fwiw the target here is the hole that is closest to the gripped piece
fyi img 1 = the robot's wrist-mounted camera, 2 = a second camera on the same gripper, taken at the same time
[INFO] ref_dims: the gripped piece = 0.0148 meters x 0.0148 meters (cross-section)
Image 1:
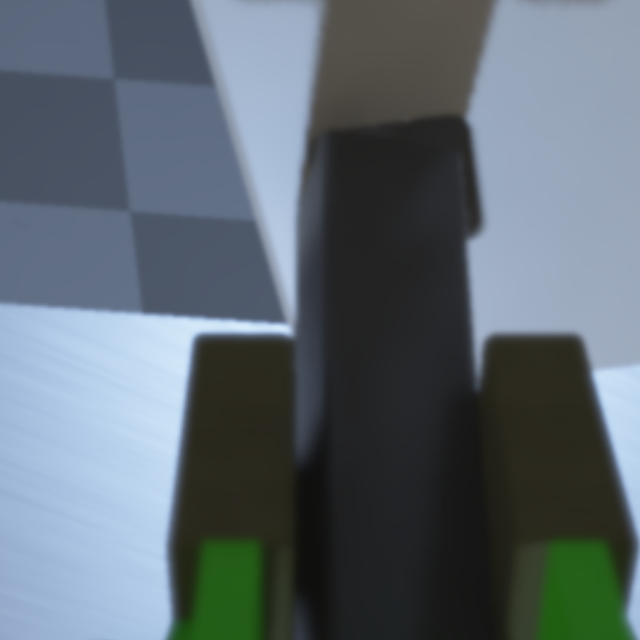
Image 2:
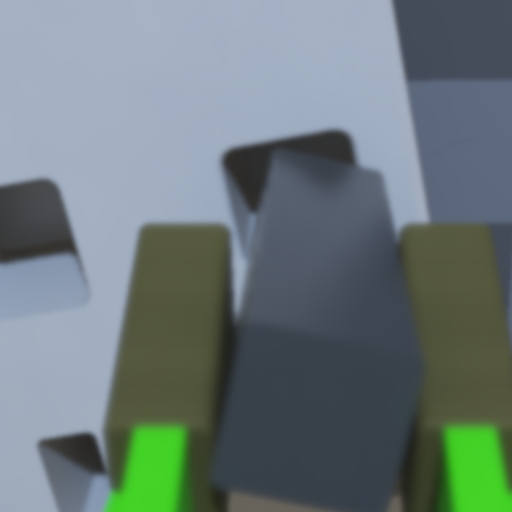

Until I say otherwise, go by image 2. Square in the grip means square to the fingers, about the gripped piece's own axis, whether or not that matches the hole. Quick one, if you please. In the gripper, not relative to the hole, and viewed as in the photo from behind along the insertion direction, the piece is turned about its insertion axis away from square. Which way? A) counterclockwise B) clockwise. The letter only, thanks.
B
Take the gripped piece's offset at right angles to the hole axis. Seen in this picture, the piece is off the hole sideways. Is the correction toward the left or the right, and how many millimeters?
Toward the left, 2.6 mm
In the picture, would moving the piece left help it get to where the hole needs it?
Yes
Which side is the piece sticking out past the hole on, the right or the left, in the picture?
right
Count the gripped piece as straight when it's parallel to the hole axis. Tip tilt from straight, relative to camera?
8° away from the camera.
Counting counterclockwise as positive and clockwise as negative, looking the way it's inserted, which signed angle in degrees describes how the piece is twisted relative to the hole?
-24°
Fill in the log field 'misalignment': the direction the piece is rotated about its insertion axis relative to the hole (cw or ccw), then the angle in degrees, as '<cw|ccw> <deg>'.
cw 24
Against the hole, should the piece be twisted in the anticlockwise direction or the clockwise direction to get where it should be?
anticlockwise
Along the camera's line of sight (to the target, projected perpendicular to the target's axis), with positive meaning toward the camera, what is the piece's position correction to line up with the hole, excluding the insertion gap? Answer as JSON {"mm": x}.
{"mm": 1.1}
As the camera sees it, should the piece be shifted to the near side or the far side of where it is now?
the near side
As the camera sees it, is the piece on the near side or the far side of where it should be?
the far side
